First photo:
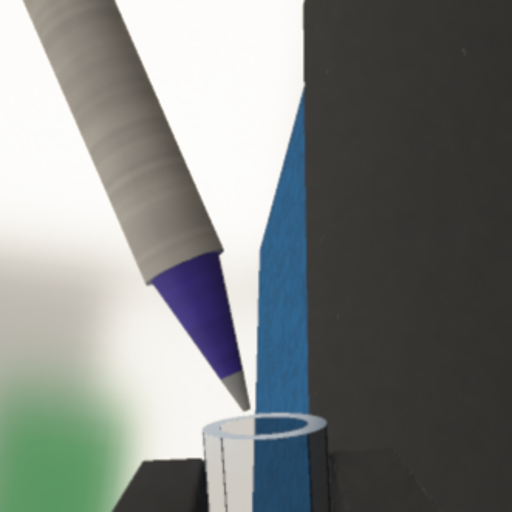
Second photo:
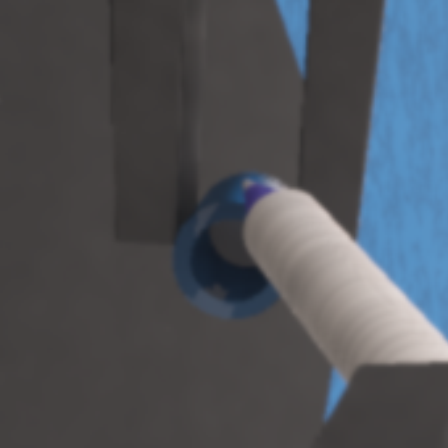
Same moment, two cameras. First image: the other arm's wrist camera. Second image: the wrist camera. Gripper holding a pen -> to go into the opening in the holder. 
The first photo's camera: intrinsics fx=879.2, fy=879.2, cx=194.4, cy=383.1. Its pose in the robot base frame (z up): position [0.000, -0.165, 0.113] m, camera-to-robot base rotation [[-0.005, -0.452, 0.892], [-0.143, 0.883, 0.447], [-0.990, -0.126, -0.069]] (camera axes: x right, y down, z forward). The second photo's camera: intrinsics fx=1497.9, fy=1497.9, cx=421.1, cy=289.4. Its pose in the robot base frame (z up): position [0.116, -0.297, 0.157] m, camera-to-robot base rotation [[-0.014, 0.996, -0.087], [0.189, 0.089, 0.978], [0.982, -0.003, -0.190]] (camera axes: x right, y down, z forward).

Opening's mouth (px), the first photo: x=263, y=425
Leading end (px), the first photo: x=247, y=410
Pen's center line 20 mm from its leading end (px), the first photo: x=176, y=246
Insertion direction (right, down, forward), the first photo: [0.07, 0.99, 0.15]
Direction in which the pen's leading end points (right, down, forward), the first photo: [0.40, 0.92, -0.02]
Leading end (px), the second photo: x=246, y=183
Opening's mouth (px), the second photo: x=232, y=261
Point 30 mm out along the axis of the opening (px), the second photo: x=204, y=318
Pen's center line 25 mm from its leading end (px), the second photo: x=303, y=251
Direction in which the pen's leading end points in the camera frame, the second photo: [-0.35, -0.36, 0.86]
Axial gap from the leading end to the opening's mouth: 4 mm
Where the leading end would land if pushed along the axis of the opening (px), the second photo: x=249, y=178
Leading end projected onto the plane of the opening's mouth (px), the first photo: x=249, y=445

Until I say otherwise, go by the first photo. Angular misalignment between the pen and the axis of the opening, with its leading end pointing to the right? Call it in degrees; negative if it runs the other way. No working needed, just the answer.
20

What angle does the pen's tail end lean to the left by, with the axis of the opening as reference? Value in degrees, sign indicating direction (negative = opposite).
20

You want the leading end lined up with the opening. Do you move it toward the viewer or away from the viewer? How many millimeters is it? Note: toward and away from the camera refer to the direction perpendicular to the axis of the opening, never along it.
11 mm away

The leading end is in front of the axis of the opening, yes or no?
Yes

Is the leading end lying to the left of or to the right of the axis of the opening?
Left

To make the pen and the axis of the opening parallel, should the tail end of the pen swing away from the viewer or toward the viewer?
Toward

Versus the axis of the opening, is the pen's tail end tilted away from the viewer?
Yes

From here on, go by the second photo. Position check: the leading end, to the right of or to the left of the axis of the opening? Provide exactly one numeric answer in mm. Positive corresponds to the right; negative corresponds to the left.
2

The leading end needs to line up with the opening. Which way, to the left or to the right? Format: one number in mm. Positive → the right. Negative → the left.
-2
